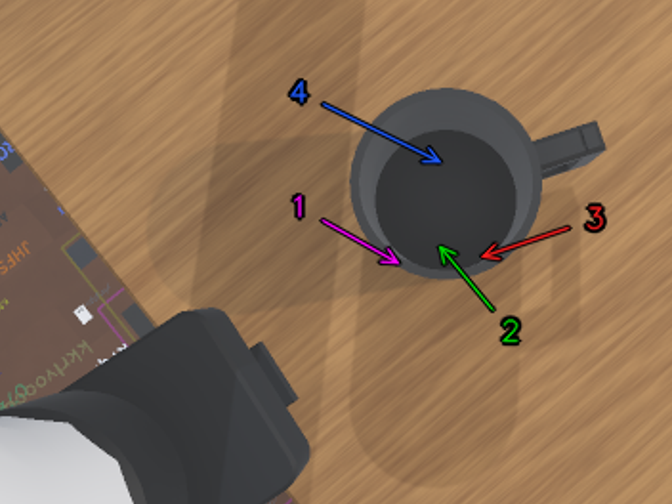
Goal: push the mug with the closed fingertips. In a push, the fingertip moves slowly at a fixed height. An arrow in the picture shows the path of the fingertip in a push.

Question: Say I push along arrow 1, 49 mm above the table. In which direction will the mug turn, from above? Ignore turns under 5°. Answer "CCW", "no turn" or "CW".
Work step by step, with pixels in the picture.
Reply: The push goes from (322, 220) to (397, 262).
In the picture, it goes mostly right.
The center of mass is at (460, 188).
The push's line passes below the center of mass.
Pushing right, below the center of mass, turns it counterclockwise.
Answer: CCW
